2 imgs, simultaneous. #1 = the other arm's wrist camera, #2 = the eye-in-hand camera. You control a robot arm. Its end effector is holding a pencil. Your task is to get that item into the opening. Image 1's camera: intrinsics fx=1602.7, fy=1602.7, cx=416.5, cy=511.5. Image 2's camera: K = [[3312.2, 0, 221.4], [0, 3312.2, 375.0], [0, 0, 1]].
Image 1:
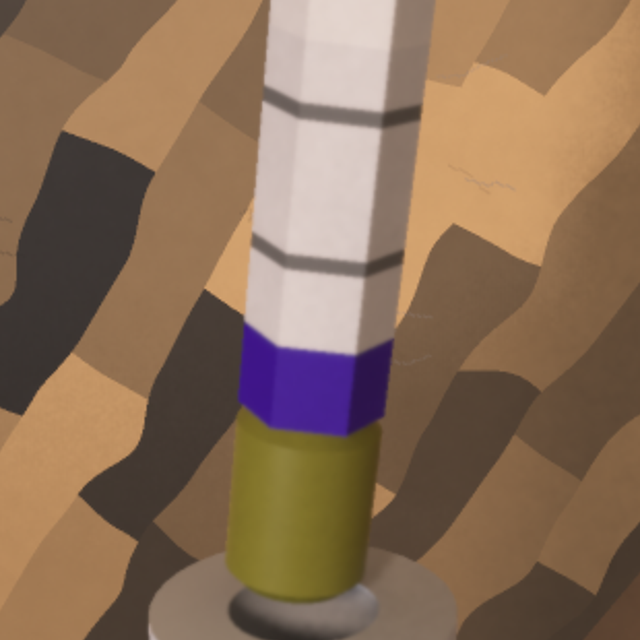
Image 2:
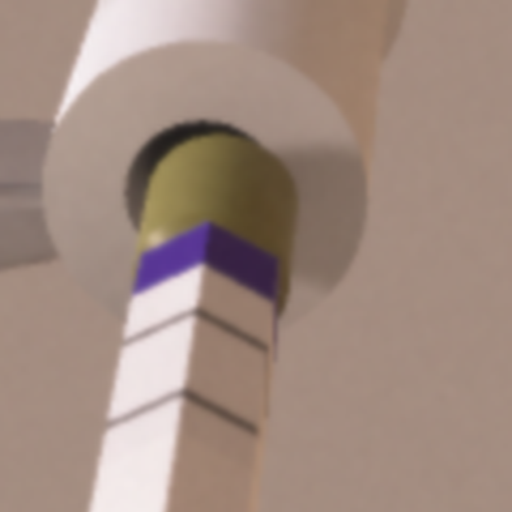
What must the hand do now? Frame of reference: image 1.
Tilt the pencil's tail end 6 deg to the left, pivoting on its leading end. Move the pencil 0.6 mm to the right and 1.4 mm nearer to the camera. Then guide it straight in.
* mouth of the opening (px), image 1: [303, 607]
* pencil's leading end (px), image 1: [294, 577]
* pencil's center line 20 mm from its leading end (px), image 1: [323, 288]
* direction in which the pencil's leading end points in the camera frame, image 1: [-0.12, 0.90, 0.41]
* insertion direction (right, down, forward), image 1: [-0.02, 0.91, 0.42]
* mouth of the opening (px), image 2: [204, 195]
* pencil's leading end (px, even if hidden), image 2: [224, 195]
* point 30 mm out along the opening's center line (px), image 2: [159, 399]
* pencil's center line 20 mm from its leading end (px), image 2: [199, 359]
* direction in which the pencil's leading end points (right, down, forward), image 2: [0.07, -0.51, 0.86]
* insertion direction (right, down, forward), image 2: [0.08, -0.42, 0.91]
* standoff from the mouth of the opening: 1.6 mm
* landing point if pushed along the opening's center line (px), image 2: [226, 186]
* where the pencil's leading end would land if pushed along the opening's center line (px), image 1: [294, 598]
